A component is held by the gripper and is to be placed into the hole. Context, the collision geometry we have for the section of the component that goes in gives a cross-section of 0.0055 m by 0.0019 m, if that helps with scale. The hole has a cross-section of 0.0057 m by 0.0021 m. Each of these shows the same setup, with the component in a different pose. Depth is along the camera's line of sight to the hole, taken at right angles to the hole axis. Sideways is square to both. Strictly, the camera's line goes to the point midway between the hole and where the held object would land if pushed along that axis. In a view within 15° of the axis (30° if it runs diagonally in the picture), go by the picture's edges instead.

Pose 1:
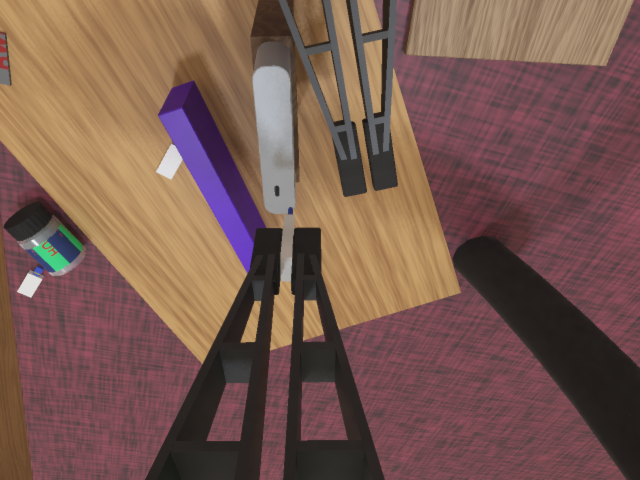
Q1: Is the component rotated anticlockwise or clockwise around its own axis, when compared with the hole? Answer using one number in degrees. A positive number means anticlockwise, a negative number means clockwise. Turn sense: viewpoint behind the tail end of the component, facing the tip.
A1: -2.2

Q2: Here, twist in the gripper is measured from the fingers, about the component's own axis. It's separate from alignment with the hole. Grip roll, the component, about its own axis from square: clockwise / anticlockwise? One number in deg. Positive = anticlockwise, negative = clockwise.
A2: -2.2

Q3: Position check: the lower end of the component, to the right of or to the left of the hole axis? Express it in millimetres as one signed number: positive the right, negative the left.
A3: 5.9
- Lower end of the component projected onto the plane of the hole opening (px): (290, 188)

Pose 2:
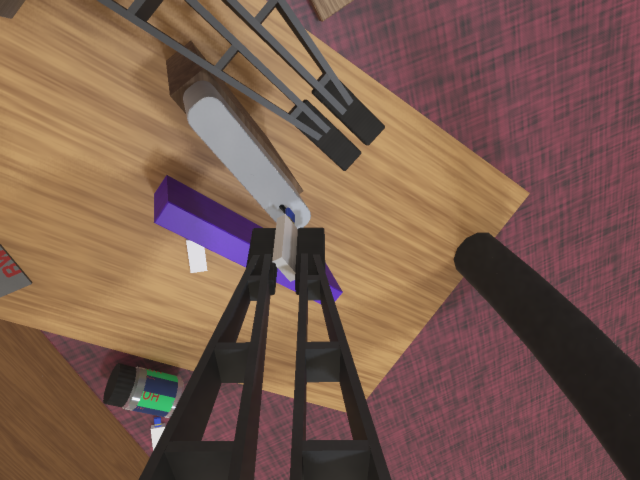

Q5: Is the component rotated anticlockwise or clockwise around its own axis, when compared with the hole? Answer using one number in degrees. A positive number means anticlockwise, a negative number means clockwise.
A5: -1.3

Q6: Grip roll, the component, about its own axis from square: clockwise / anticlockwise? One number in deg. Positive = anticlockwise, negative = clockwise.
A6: 31.3

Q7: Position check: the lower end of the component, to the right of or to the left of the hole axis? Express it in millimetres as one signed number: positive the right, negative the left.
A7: 1.7
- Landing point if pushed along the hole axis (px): (288, 209)

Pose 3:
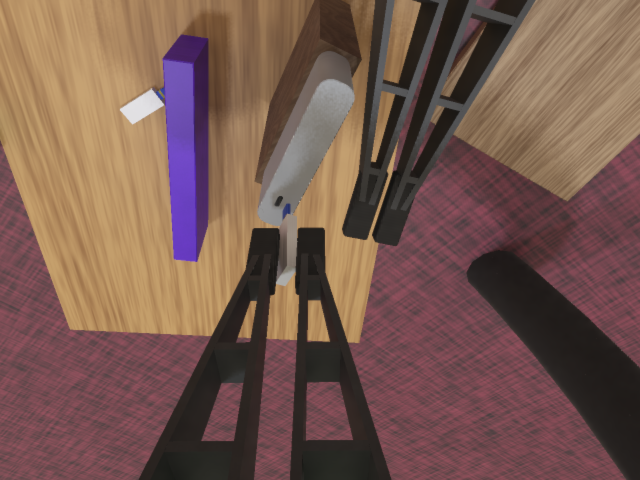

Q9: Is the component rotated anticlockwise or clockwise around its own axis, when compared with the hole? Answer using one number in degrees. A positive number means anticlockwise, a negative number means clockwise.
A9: 0.4

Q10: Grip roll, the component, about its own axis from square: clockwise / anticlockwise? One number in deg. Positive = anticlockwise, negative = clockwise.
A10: -25.8

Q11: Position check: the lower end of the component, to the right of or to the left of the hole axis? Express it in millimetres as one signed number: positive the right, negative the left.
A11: 3.5
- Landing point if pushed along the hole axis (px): (286, 205)

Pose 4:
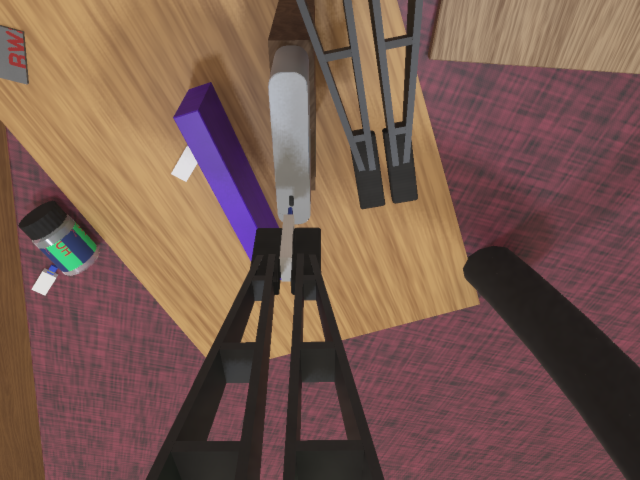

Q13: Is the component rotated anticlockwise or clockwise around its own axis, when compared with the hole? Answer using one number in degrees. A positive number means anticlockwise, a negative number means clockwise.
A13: 0.0

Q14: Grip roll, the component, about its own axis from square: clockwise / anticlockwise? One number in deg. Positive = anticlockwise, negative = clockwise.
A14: 0.0

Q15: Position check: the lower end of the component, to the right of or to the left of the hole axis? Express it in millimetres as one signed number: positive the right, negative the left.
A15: 0.0
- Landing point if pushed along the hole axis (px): (291, 201)

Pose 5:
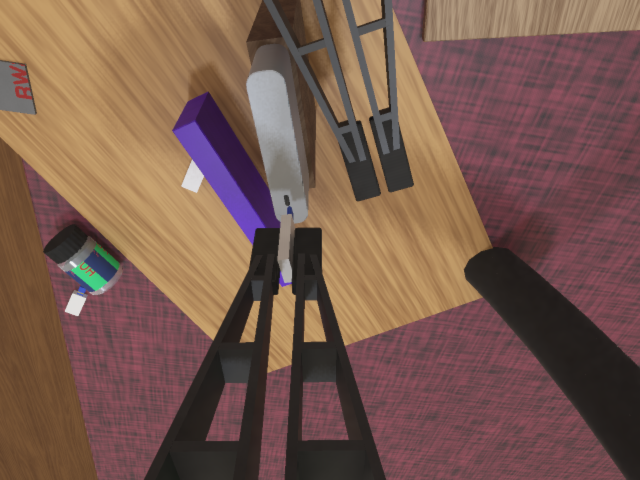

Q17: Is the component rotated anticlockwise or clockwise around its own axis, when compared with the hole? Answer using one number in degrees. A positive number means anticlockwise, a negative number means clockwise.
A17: 2.6

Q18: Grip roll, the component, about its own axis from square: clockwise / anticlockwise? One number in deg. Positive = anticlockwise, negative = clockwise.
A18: 9.5

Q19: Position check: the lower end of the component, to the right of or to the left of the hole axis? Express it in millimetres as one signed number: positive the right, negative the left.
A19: 1.8
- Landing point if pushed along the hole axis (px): (291, 202)

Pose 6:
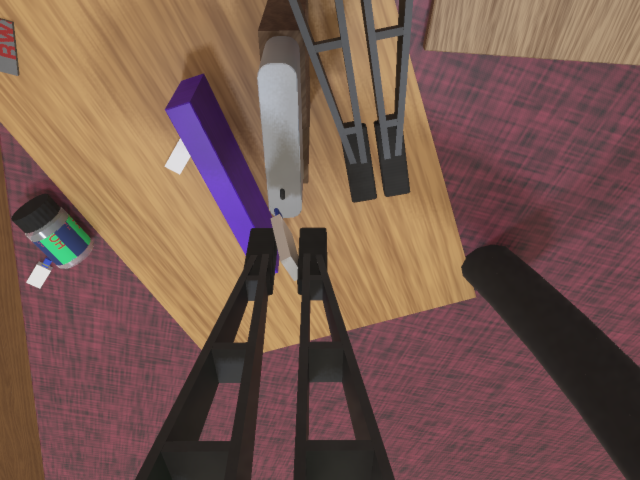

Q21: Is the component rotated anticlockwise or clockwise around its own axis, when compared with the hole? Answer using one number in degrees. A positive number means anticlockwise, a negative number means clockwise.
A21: 22.8

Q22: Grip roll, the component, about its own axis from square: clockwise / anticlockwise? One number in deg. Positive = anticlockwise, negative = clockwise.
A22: 22.9

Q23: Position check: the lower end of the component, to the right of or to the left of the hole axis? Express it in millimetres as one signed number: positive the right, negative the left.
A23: -1.1
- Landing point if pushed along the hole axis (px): (279, 200)

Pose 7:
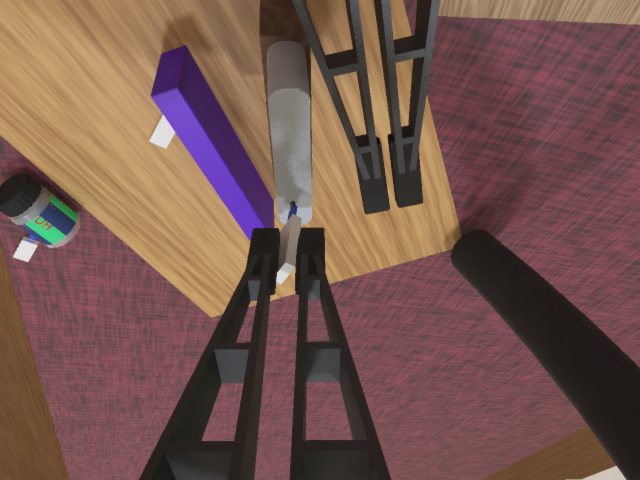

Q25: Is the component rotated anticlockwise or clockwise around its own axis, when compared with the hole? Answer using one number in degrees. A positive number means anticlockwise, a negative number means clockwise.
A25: -29.8

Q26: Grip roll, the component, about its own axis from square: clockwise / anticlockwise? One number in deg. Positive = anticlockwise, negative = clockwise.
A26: -30.3

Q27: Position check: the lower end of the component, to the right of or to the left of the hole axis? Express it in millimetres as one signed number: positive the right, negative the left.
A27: 0.0
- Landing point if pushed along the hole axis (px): (292, 205)

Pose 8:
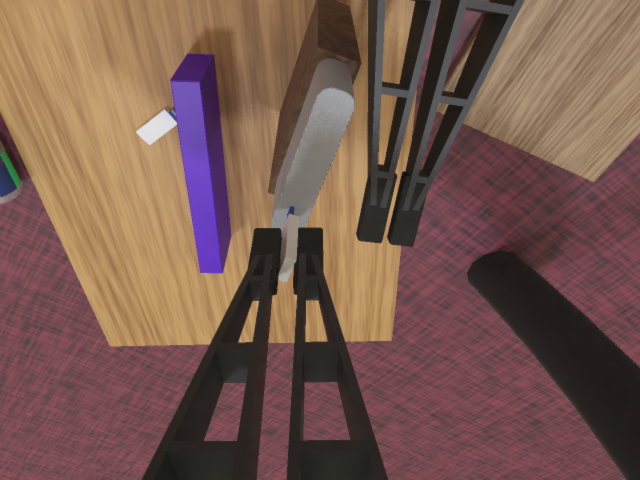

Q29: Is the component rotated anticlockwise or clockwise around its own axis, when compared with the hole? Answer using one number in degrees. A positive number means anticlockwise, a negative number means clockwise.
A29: 0.0

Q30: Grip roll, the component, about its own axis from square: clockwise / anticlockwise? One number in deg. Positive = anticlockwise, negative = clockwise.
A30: -20.0

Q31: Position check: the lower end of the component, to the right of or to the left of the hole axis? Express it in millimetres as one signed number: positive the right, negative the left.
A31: 0.0
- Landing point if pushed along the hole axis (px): (290, 211)
